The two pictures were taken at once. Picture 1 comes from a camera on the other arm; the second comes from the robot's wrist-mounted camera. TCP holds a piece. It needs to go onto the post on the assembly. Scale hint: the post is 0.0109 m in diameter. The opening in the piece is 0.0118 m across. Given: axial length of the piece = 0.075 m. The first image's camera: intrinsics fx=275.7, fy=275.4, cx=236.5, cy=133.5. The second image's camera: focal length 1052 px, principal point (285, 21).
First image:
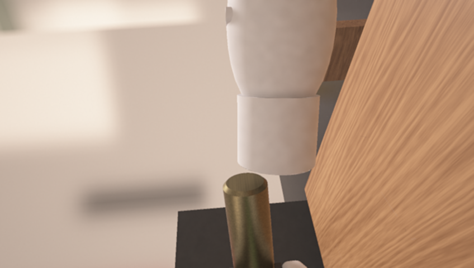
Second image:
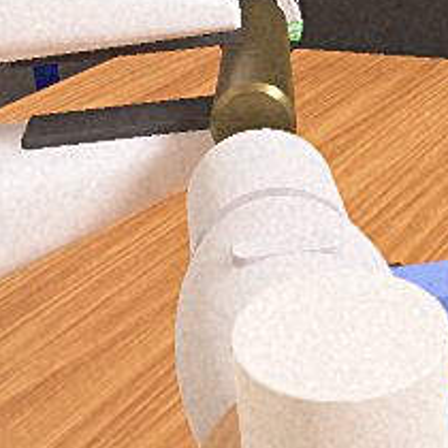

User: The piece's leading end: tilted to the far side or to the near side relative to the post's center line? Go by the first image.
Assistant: Near side

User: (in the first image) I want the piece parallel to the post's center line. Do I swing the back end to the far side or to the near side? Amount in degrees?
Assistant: 6° to the near side

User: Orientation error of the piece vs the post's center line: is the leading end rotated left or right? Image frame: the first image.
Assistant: Left

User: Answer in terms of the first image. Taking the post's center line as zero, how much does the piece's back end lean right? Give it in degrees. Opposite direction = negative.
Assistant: 6

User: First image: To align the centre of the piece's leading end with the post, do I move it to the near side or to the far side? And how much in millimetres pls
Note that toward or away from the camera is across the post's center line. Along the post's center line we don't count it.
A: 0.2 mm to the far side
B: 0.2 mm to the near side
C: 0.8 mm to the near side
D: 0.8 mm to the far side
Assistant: C

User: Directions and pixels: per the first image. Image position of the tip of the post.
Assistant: (244, 181)

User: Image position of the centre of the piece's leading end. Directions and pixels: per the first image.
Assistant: (275, 162)

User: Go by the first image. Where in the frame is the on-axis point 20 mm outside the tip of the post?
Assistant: (235, 99)

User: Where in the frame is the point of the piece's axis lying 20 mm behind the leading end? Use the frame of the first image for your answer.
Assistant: (278, 75)

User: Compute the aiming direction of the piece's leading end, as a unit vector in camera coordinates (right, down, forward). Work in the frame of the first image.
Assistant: [0.00, 0.98, 0.21]

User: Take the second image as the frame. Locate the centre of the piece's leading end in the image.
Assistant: (260, 196)

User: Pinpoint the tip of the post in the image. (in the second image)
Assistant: (253, 126)

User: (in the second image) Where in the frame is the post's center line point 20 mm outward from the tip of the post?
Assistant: (251, 183)

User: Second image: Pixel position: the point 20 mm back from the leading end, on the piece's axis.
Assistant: (280, 284)

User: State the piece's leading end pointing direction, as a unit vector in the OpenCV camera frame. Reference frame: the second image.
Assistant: [-0.13, -0.30, 0.95]

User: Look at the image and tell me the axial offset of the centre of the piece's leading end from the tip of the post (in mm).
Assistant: 4.1

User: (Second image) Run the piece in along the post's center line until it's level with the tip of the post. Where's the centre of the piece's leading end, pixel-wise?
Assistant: (260, 184)

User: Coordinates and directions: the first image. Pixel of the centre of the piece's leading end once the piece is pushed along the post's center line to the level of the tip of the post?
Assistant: (276, 177)

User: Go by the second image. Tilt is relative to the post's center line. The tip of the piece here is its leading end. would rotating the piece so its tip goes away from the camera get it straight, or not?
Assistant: yes

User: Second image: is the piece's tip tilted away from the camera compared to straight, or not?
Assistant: no

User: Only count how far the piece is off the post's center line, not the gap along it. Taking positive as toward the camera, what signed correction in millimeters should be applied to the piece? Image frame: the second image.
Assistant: +7.7 mm
